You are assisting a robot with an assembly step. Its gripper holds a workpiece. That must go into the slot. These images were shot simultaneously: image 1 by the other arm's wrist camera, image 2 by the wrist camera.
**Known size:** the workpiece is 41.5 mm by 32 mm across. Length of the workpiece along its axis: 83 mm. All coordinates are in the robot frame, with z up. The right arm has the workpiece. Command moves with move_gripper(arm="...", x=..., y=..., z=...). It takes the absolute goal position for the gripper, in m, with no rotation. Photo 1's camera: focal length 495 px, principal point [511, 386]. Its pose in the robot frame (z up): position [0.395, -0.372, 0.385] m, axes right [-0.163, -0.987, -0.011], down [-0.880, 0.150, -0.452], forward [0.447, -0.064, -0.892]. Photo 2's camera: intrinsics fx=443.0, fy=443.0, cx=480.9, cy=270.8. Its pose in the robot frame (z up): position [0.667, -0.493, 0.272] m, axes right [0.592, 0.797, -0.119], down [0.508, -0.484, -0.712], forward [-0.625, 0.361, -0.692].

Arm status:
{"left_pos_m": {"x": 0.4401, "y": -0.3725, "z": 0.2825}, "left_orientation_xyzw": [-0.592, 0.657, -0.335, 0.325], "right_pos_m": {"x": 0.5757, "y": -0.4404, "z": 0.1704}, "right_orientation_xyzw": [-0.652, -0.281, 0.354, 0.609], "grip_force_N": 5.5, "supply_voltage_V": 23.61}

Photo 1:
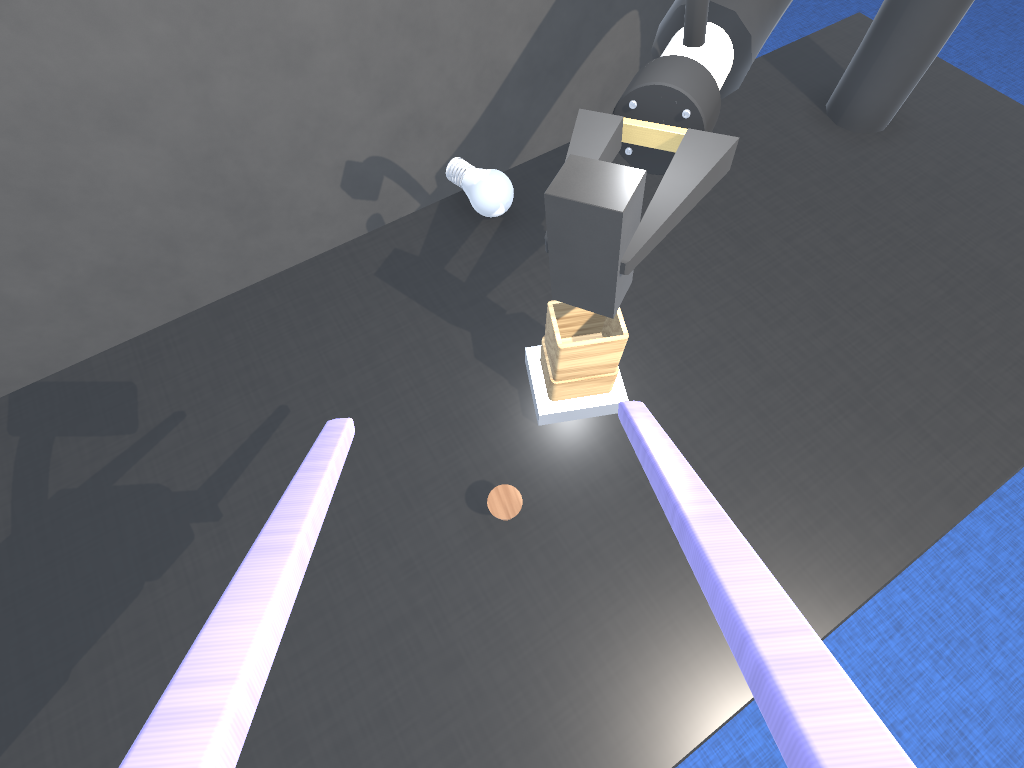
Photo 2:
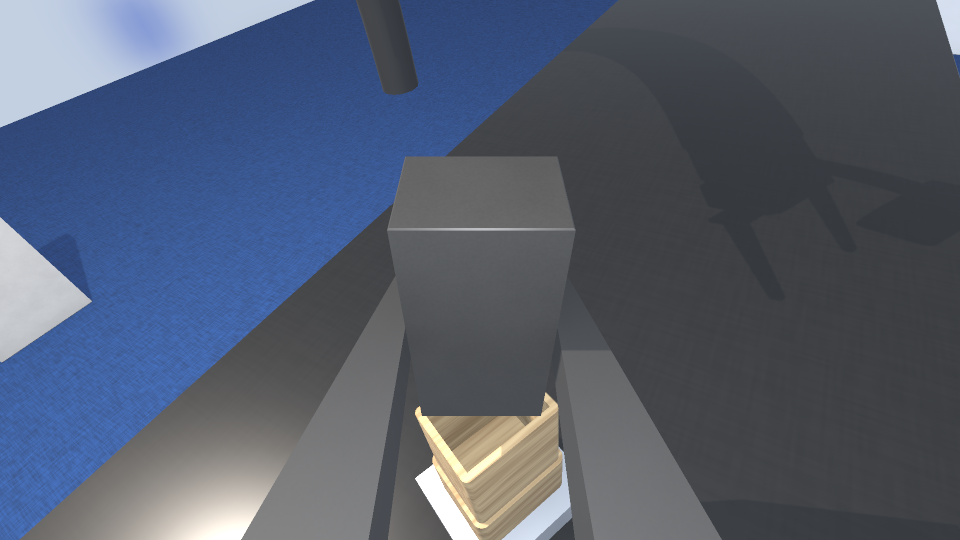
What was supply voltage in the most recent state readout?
23.61 V

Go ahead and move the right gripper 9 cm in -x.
move_gripper(arm="right", x=0.4857, y=-0.4404, z=0.1704)

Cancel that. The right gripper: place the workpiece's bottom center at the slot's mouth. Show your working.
Now at {"x": 0.5757, "y": -0.4404, "z": 0.1704}
Move by {"x": -0.0026, "y": -0.0001, "z": -0.0280}
x: 0.5757 - 0.0026 = 0.5731
y: -0.4404 - 0.0001 = -0.4405
z: 0.1704 - 0.0280 = 0.1424
Answer: move_gripper(arm="right", x=0.5731, y=-0.4405, z=0.1424)
